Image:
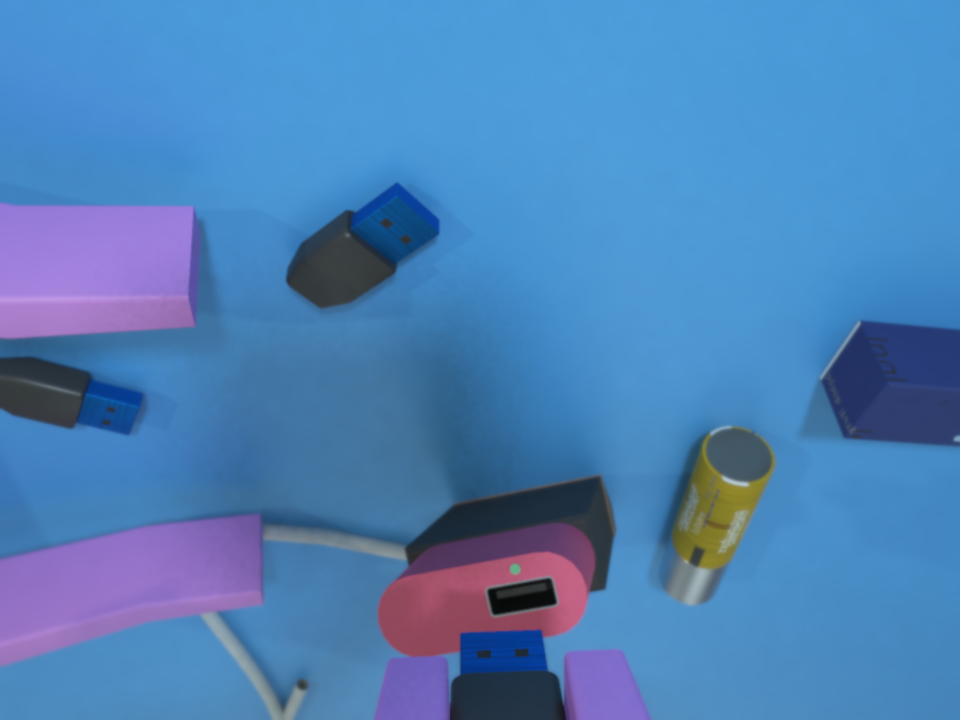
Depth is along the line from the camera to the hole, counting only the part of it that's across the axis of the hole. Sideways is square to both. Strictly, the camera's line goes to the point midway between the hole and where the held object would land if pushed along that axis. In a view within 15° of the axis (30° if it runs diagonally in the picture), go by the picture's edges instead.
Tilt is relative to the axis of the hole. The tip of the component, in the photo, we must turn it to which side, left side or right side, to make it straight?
right

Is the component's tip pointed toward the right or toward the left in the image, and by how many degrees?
Toward the left, 17°

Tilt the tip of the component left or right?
Right

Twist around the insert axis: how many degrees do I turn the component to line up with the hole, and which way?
13°, counterclockwise

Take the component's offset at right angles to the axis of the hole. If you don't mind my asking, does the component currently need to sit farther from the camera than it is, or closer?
farther

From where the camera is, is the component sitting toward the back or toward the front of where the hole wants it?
front

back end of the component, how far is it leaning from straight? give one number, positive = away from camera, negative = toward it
+9°

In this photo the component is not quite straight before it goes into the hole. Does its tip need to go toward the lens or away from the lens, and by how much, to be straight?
Away from the lens, 9°

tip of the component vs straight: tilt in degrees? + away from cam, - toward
-9°
